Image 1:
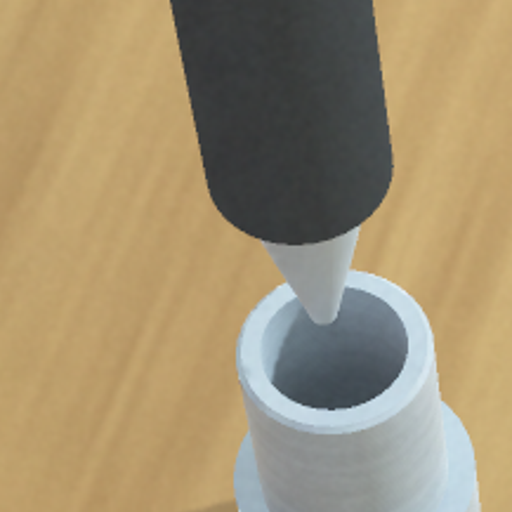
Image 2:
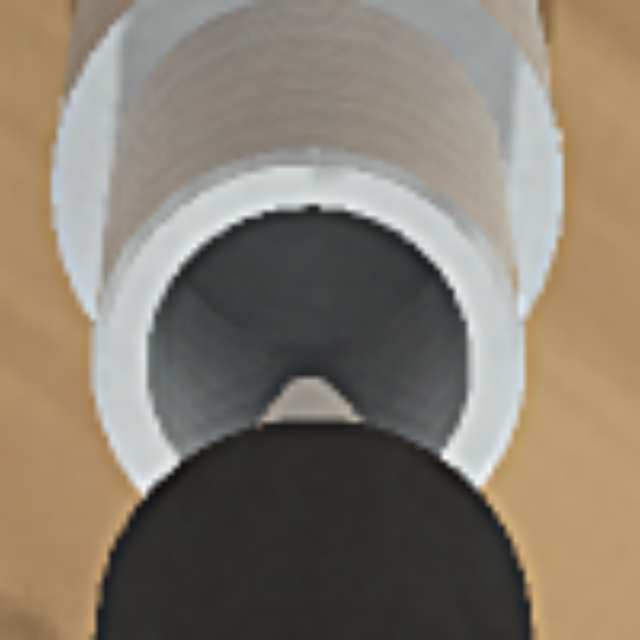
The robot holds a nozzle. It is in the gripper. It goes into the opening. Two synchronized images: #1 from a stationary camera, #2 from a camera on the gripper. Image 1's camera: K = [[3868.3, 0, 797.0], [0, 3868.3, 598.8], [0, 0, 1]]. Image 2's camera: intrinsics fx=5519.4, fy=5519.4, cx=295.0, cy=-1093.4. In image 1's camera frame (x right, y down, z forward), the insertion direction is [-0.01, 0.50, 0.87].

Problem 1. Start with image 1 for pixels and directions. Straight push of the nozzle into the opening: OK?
Yes. It's lined up and straight, so push it straight in.
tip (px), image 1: (323, 313)
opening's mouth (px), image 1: (334, 347)
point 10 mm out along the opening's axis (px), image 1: (321, 266)
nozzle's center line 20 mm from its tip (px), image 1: (295, 140)
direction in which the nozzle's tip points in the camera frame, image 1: [-0.01, 0.50, 0.87]
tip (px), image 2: (309, 405)
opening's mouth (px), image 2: (308, 364)
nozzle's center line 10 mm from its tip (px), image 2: (311, 532)
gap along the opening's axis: 4.5 mm
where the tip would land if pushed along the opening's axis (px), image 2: (309, 353)
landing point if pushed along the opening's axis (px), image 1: (329, 349)
